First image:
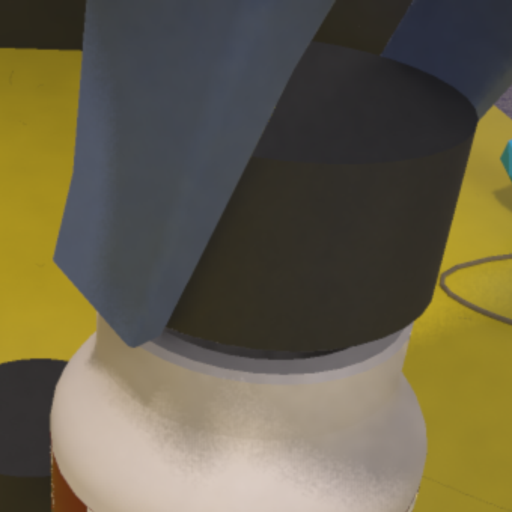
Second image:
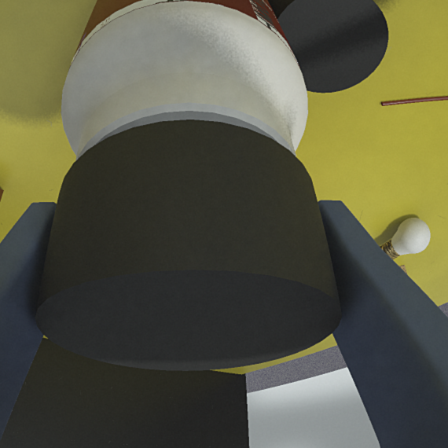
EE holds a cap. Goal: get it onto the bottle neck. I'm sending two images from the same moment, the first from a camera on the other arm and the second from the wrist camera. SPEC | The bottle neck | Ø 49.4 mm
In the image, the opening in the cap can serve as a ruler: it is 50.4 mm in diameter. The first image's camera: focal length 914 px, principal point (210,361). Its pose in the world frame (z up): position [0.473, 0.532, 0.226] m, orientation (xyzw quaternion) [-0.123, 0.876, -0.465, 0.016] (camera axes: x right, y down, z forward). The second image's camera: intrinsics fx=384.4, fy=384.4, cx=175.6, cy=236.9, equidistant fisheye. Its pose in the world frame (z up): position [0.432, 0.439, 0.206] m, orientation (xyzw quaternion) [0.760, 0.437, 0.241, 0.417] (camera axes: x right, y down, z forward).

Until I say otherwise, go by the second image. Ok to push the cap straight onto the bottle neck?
Yes. It's lined up and straight, so slide it straight on.

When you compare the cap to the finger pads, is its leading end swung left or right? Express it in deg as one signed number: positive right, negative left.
0
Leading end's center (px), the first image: (260,256)
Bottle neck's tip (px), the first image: (256,285)
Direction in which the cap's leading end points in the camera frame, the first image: [-0.09, 0.82, 0.56]
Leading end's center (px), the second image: (187,217)
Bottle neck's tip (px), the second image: (186,197)
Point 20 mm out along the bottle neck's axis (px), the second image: (188,281)
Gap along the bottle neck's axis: 5.2 mm
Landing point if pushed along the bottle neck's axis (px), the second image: (186,197)
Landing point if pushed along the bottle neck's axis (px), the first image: (256,285)

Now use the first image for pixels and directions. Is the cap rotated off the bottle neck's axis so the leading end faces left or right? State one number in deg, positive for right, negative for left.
0
